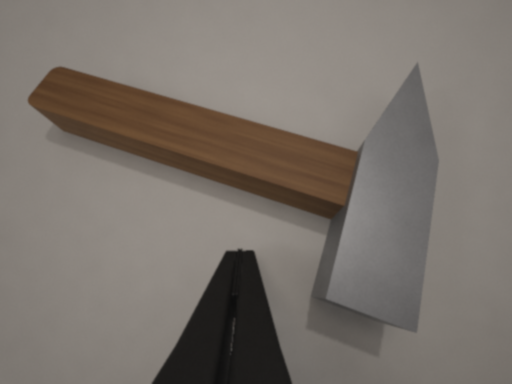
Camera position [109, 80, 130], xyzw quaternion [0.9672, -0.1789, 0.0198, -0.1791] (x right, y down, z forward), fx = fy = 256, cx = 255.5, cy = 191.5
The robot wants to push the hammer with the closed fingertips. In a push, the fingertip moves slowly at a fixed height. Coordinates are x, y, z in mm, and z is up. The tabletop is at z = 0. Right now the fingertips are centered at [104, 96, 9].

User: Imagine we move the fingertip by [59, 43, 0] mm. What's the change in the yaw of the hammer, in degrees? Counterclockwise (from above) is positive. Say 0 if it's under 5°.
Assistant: -29
